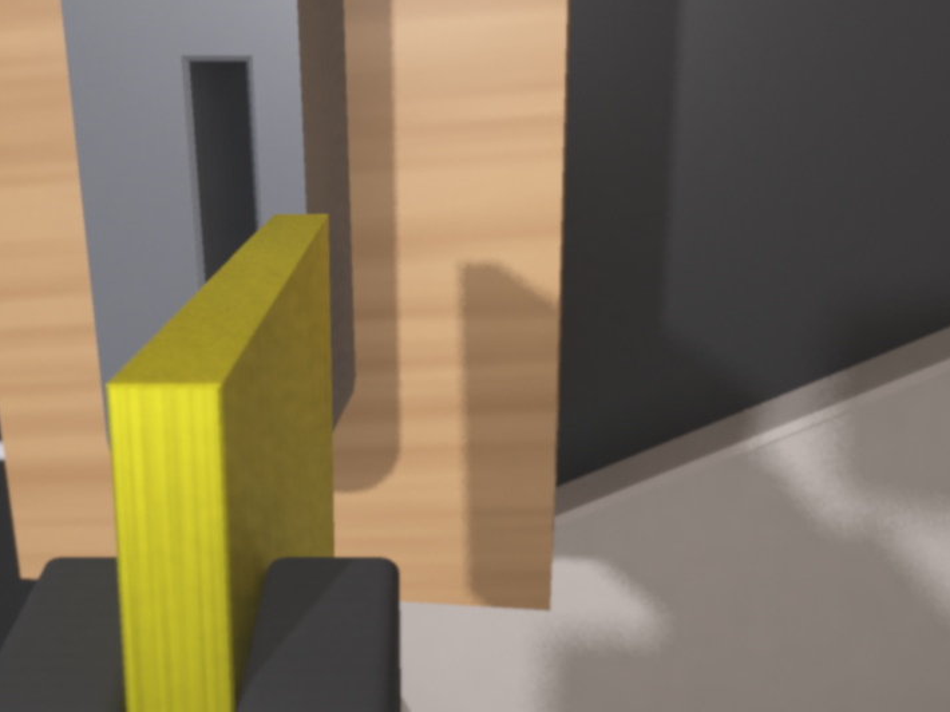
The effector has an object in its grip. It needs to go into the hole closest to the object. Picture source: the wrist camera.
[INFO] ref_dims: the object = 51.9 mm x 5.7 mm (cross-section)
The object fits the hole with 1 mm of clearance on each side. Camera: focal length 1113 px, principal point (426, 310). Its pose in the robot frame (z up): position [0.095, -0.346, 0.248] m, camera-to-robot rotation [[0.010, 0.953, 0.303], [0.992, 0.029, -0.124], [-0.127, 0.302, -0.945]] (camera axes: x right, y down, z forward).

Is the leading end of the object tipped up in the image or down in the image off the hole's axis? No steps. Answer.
Down
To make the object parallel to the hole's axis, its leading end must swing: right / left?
Right
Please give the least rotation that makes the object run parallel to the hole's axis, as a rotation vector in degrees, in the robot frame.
[8, 5, 0]
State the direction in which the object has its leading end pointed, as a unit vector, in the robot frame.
[0.09, -0.13, -0.99]
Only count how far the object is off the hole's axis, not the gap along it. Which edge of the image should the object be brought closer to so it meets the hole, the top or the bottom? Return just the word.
top
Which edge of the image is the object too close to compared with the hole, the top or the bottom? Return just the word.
bottom
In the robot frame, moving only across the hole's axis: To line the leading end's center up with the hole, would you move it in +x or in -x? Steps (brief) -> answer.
Move right ≈ -16.2 mm, along [0.01, 1.00, 0.00]
Move down in the image ≈ -12.5 mm, along [1.00, -0.01, 0.00]
x: -16.2 × 0.01 + -12.5 × 1.0 = -12.7 mm
Final answer: -x
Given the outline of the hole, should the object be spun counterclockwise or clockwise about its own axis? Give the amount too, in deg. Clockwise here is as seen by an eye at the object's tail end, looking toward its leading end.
0°
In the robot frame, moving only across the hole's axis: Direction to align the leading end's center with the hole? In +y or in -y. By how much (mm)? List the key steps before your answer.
Move right ≈ -16.2 mm, along [0.01, 1.00, 0.00]
Move down in the image ≈ -12.5 mm, along [1.00, -0.01, 0.00]
y: -16.2 × 1.0 + -12.5 × -0.01 = -16.1 mm
Final answer: 16.1 mm -y
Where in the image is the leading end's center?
(307, 445)
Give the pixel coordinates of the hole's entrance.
(230, 269)
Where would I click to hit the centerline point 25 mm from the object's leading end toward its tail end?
(278, 538)
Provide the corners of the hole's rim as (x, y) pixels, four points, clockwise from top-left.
(187, 61), (247, 61), (269, 456), (215, 453)
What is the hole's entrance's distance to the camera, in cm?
15.0 cm
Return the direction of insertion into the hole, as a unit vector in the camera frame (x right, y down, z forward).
[0.13, -0.30, 0.94]
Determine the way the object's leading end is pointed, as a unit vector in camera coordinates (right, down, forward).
[0.00, -0.22, 0.98]
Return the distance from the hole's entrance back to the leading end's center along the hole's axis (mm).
26.7
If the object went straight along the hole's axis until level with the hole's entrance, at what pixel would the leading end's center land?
(352, 362)
